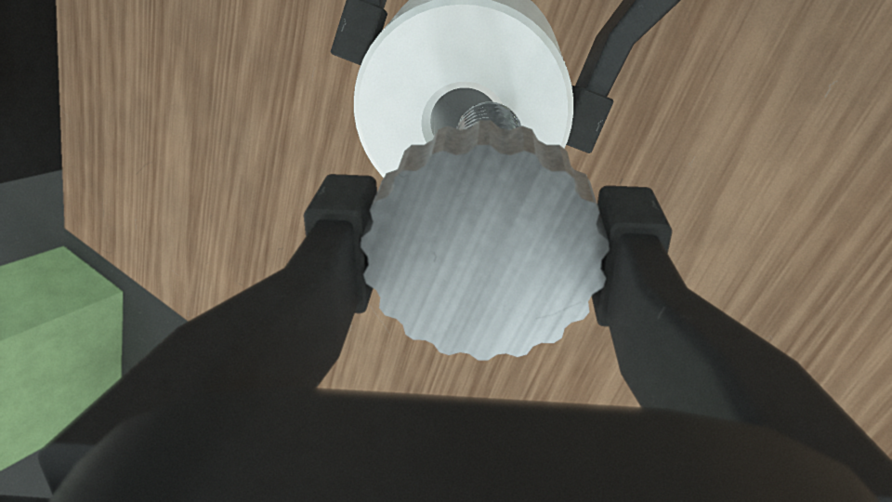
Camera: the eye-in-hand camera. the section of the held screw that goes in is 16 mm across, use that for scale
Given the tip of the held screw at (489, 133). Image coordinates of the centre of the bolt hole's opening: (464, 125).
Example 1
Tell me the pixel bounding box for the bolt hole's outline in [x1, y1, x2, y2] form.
[429, 89, 499, 158]

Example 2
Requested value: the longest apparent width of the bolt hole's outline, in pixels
70

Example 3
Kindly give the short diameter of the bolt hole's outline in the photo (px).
68

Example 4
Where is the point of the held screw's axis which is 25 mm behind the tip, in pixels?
(487, 173)

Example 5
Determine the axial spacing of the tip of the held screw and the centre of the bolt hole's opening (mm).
4.7

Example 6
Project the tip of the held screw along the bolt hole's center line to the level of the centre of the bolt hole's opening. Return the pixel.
(489, 126)
